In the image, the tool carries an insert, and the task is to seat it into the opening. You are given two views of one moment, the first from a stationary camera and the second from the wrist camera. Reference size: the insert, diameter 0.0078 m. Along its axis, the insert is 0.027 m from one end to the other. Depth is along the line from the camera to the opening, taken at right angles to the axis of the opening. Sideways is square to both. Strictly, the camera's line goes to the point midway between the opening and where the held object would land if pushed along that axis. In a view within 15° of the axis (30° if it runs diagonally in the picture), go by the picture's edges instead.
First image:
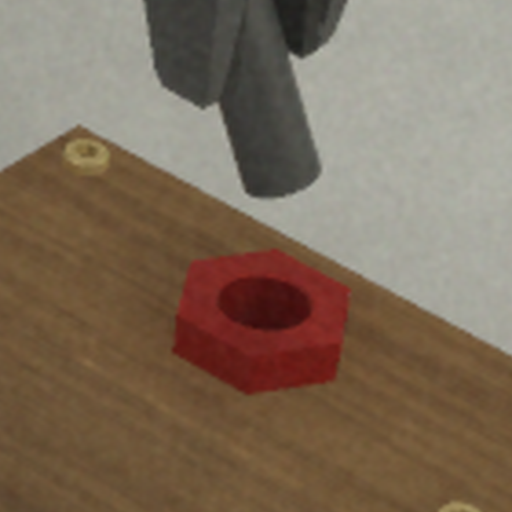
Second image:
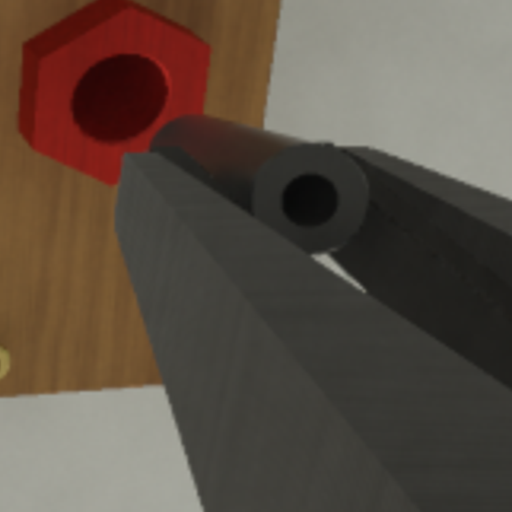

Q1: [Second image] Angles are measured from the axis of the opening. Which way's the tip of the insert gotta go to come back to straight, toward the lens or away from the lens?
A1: Toward

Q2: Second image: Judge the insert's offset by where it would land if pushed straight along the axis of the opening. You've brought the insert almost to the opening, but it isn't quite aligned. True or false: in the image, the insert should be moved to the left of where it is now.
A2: True
